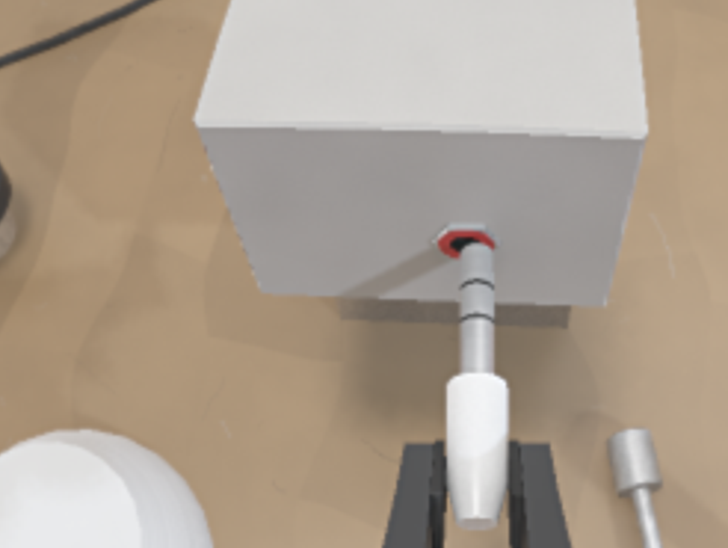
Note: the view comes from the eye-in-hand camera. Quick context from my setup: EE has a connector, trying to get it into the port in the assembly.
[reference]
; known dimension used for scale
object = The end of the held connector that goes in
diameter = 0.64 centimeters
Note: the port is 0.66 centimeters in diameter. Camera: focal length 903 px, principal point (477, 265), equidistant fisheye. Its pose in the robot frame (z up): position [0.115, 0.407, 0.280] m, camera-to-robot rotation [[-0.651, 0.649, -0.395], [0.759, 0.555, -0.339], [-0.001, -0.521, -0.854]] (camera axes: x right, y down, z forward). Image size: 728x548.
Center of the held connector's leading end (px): (477, 249)
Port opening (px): (466, 245)
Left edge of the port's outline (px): (449, 244)
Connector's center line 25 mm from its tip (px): (477, 362)
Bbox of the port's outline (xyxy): [449, 236, 482, 253]
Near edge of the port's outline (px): (466, 236)
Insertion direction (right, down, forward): [0.04, -0.85, 0.52]
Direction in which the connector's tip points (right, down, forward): [0.00, -0.83, 0.56]
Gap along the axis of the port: 2.0 mm
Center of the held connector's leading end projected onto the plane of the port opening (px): (477, 241)
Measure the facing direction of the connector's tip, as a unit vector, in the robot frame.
[-0.76, -0.65, -0.05]
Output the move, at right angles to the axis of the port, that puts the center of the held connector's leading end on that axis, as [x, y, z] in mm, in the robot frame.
[1.4, -1.8, -1.7]
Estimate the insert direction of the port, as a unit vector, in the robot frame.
[-0.79, -0.62, 0.00]
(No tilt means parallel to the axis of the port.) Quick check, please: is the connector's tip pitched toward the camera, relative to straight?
No
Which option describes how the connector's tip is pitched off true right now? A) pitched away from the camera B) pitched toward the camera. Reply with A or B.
A
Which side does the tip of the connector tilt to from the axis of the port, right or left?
Left
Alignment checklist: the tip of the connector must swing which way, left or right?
right
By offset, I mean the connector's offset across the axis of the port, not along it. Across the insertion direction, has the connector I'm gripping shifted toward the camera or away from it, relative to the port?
It has shifted toward the camera.
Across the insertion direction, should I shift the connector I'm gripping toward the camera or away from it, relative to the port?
I should shift it away from the camera.
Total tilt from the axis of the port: 4 degrees
